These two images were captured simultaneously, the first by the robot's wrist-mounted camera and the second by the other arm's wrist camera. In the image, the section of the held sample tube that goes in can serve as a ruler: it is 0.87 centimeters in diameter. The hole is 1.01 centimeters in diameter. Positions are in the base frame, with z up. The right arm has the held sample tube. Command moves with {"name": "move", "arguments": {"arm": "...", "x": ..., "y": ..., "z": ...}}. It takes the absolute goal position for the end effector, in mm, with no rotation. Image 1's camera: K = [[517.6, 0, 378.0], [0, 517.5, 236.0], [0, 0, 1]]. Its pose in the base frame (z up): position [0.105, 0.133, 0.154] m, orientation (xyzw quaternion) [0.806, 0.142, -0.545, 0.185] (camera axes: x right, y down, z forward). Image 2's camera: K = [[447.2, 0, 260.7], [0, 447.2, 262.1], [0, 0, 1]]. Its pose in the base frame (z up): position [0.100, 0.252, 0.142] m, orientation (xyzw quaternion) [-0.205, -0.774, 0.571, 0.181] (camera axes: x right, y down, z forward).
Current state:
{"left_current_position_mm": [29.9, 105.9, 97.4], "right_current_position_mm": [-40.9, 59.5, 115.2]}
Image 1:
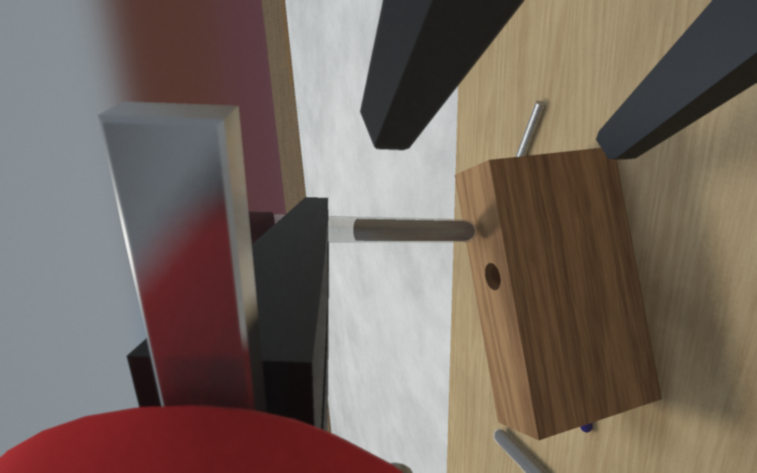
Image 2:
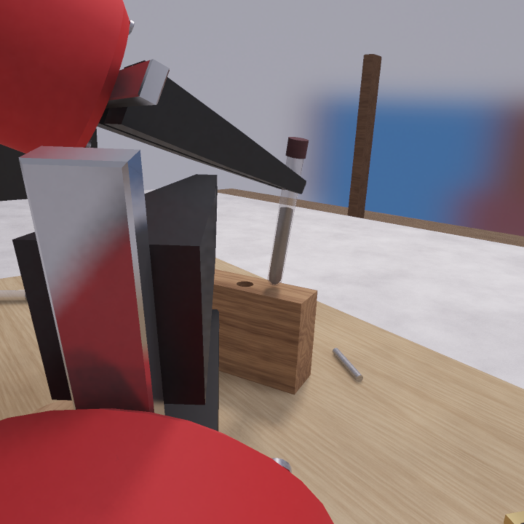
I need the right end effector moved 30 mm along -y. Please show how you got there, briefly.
Now at [-40.9, 59.5, 115.2]
Move by [0.0, -30.0, 0.0]
x: -40.9 + 0.0 = -40.9
y: 59.5 - 30.0 = 29.5
z: 115.2 + 0.0 = 115.2
Answer: {"name": "move", "arguments": {"arm": "right", "x": -40.9, "y": 29.5, "z": 115.2}}
